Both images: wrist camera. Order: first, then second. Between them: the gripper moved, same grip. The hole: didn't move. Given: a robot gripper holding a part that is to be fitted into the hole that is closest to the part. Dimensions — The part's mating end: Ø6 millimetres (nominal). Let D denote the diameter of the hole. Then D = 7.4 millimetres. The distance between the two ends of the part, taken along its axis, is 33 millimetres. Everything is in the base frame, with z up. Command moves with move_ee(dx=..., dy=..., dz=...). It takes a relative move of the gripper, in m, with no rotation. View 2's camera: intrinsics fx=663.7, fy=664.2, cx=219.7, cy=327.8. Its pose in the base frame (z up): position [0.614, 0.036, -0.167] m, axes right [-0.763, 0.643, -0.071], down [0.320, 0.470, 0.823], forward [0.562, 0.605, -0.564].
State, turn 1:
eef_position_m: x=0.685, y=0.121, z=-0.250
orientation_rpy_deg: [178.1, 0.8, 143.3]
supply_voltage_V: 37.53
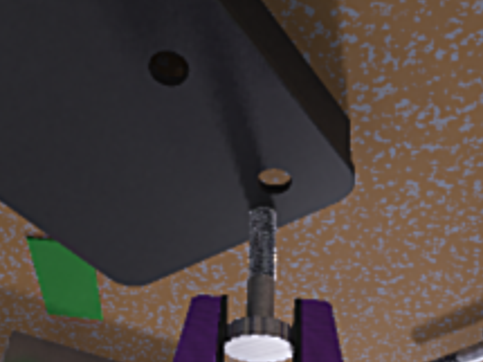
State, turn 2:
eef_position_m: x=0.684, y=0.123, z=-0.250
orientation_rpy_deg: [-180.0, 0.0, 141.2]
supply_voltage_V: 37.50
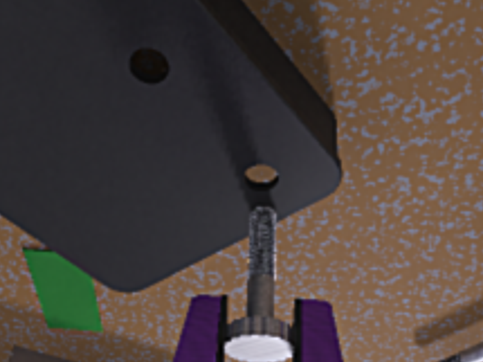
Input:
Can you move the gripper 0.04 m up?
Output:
move_ee(dx=0.000, dy=0.000, dz=0.040)

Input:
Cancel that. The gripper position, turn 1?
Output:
x=0.685, y=0.121, z=-0.250

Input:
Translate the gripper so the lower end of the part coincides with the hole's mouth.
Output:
move_ee(dx=-0.006, dy=-0.008, dz=-0.001)
